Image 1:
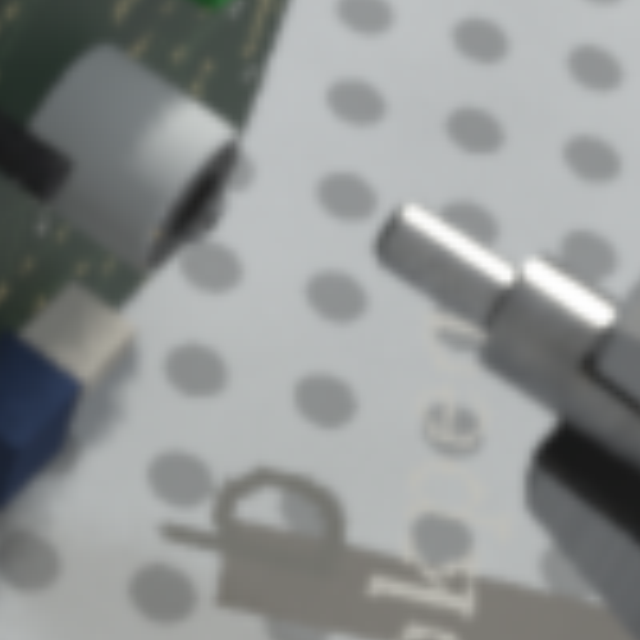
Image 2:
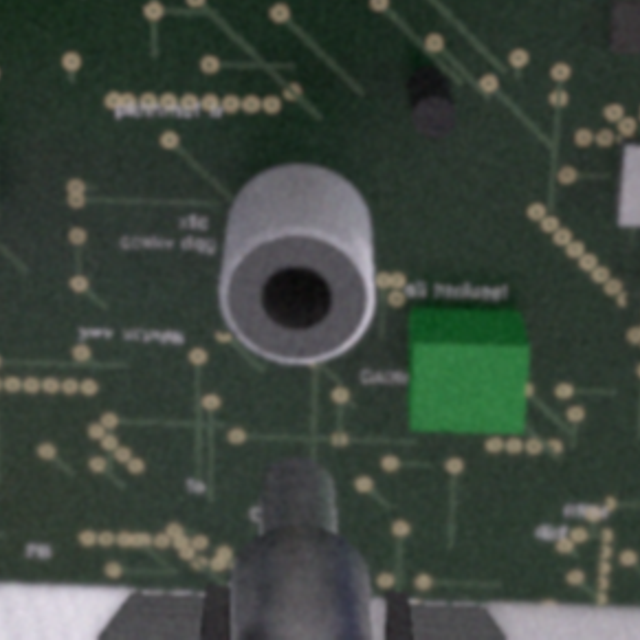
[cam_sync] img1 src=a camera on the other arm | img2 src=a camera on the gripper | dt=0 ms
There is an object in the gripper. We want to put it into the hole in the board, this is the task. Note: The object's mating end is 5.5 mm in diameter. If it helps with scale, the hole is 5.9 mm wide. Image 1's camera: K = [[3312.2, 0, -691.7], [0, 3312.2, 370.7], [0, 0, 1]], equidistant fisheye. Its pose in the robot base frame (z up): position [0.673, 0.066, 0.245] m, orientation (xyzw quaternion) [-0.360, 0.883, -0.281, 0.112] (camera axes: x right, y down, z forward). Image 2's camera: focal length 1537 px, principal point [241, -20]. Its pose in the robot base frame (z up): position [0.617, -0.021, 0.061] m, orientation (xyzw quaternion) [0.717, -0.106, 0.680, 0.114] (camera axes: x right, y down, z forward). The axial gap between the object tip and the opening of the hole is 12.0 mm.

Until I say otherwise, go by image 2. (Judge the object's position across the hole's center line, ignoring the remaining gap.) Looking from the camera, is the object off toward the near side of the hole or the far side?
Far side
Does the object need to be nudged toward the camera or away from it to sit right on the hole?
Toward it
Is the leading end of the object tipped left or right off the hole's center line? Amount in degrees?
Left, 2°
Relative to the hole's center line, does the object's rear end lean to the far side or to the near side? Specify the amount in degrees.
Far side, 1°
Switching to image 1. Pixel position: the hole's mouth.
[193, 205]
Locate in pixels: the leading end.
[388, 227]
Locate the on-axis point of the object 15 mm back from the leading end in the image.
[556, 337]
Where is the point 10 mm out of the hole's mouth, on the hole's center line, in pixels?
[302, 282]
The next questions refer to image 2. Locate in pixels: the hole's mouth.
[296, 298]
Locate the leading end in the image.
[296, 481]
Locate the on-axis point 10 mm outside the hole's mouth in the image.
[294, 365]
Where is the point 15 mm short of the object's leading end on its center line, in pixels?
[300, 625]
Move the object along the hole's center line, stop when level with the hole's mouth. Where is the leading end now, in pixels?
[299, 392]
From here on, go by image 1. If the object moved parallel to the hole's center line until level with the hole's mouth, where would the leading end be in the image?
[259, 136]
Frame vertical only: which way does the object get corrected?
Toward the bottom
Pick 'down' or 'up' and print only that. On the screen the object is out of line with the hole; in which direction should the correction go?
down
